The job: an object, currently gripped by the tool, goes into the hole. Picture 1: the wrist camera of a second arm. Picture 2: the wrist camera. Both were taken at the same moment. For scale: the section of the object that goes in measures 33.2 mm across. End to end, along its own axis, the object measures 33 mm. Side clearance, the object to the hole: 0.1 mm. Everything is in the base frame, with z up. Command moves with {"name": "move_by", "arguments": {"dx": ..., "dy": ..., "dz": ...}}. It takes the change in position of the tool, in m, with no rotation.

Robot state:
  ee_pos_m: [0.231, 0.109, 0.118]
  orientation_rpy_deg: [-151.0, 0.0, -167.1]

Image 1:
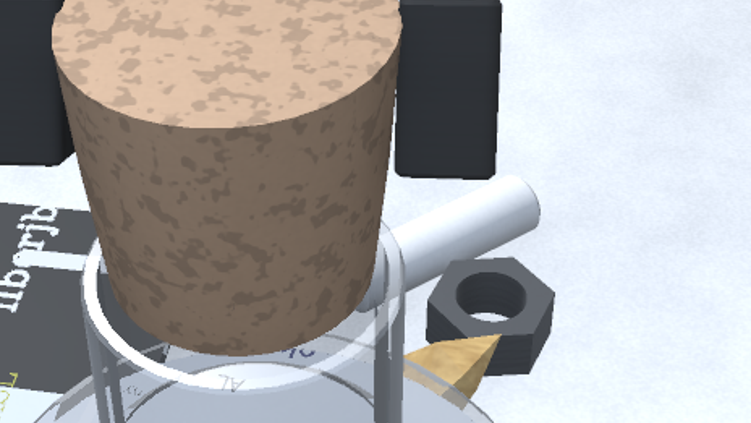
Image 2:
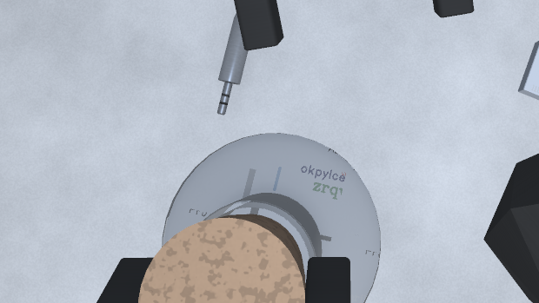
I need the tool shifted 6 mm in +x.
{"name": "move_by", "arguments": {"dx": 0.006, "dy": 0.000, "dz": 0.000}}

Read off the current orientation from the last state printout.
[-151.0, 0.0, -167.1]
